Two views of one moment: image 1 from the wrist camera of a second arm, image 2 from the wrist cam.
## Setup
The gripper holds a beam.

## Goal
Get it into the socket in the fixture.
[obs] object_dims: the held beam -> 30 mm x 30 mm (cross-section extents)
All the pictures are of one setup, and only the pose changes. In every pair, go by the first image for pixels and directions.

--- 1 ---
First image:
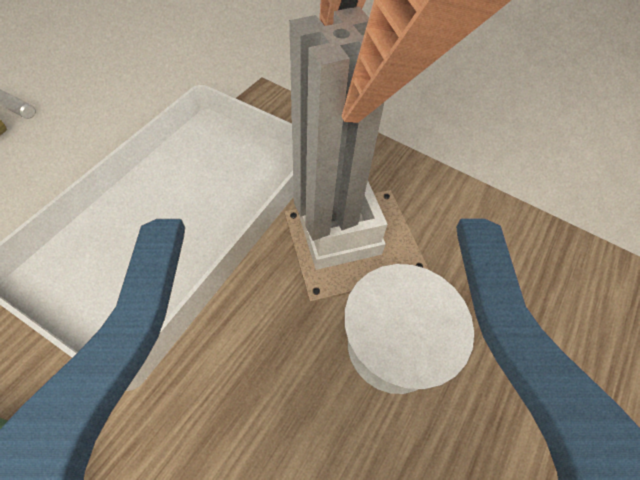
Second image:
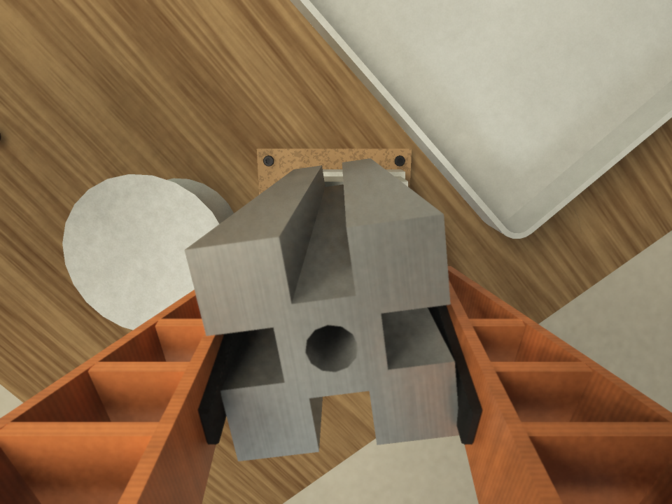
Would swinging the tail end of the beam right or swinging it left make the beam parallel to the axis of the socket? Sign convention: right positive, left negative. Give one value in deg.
0.0
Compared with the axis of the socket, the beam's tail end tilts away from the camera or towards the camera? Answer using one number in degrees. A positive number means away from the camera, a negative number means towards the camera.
0.0
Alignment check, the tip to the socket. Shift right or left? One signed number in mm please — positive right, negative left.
10.4
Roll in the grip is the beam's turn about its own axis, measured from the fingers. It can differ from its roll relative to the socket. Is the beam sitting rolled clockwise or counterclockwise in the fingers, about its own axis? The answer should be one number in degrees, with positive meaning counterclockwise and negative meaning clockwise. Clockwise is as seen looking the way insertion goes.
8.0
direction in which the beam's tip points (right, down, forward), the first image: [-0.04, 0.54, 0.84]

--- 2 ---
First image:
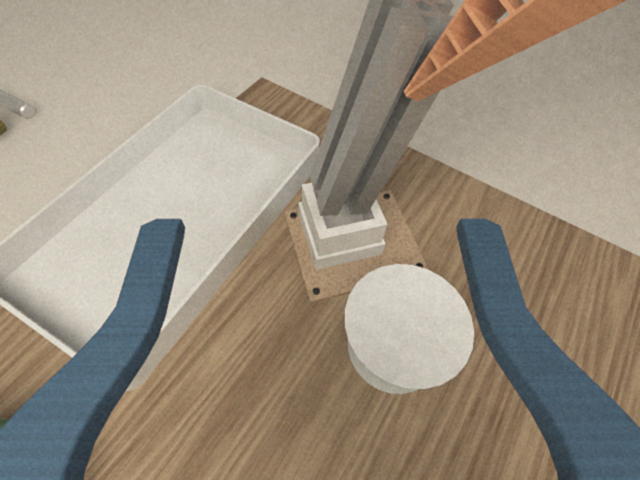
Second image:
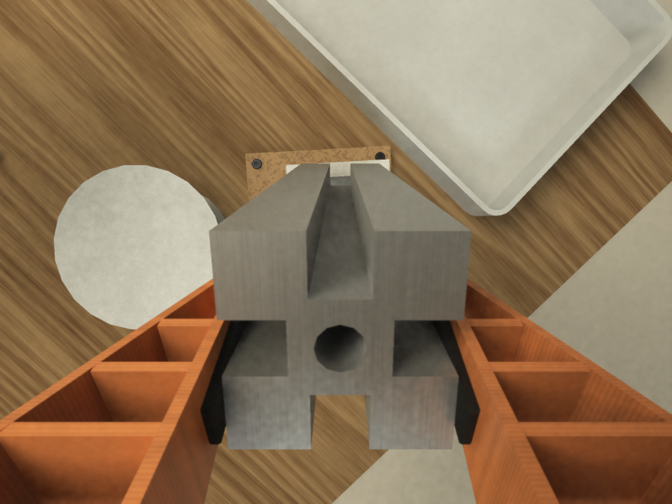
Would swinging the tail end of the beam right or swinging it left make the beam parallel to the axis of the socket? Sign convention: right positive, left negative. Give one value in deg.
-11.5
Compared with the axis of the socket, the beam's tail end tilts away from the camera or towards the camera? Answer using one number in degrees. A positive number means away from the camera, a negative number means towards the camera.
1.8
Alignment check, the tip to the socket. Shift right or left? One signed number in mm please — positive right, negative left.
3.9
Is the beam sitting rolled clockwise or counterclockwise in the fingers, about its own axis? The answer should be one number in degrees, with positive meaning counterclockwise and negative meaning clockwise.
0.0
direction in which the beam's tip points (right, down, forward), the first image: [-0.24, 0.53, 0.81]

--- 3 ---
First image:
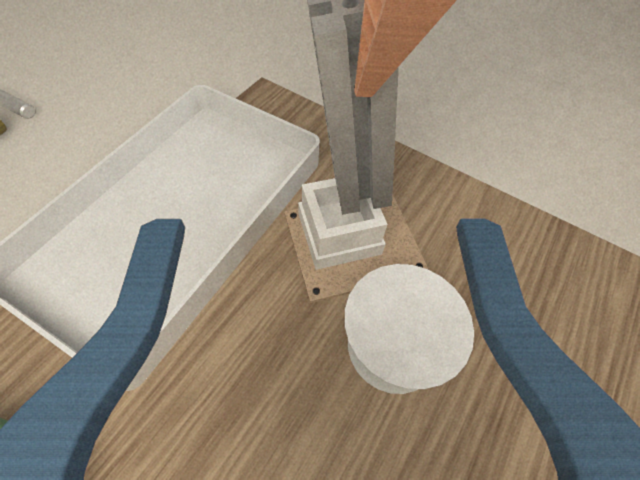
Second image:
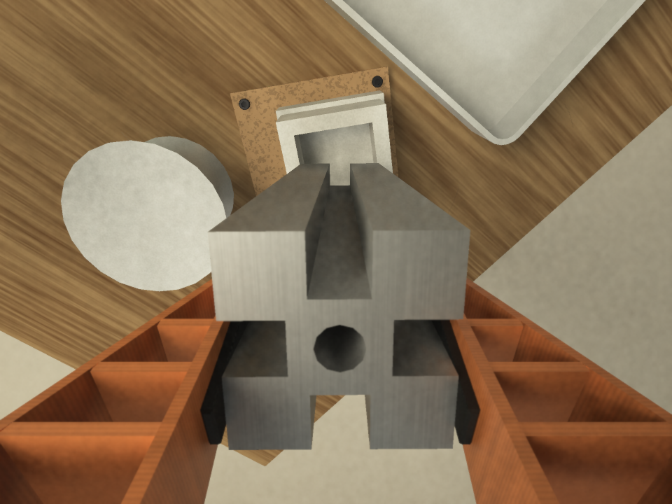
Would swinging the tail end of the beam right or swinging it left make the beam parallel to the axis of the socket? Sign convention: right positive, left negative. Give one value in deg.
9.0
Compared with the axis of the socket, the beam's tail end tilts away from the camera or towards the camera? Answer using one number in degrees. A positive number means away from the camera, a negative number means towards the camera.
-4.6
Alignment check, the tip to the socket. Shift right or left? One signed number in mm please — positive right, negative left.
-10.1
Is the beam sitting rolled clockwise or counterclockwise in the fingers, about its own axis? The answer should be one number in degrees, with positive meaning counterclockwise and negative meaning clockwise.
0.4
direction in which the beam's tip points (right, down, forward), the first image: [0.13, 0.50, 0.86]

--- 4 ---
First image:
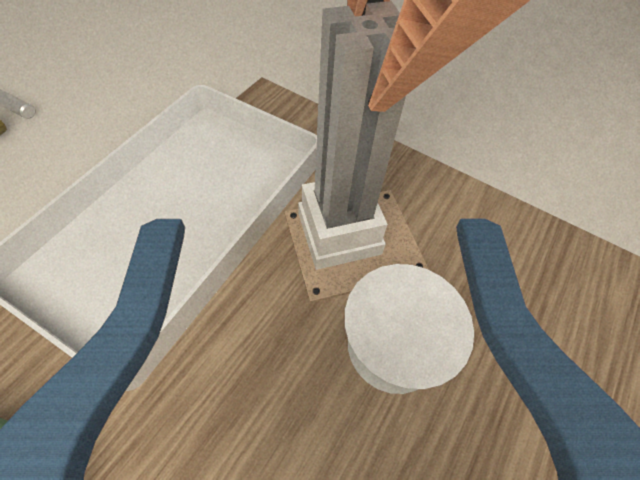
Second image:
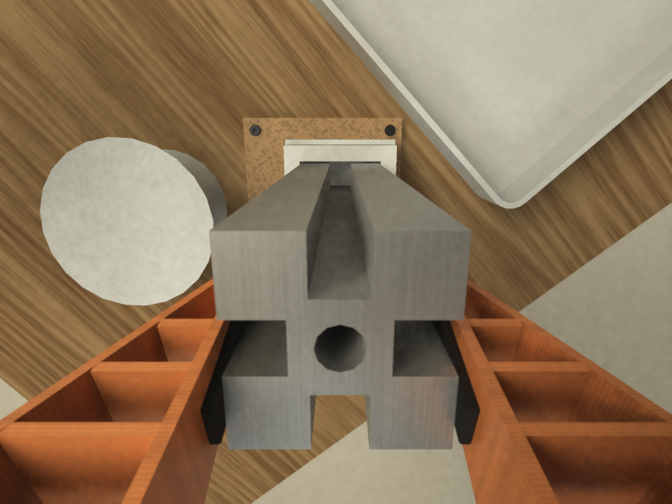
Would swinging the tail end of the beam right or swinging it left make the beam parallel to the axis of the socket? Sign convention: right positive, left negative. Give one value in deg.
0.0
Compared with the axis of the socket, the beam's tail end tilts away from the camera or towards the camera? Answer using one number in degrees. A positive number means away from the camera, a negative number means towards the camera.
0.0
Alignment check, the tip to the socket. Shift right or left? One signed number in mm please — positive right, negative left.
0.0
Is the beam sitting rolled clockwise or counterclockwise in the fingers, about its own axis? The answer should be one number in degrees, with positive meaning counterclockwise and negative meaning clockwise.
0.0
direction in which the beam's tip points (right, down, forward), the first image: [-0.04, 0.54, 0.84]
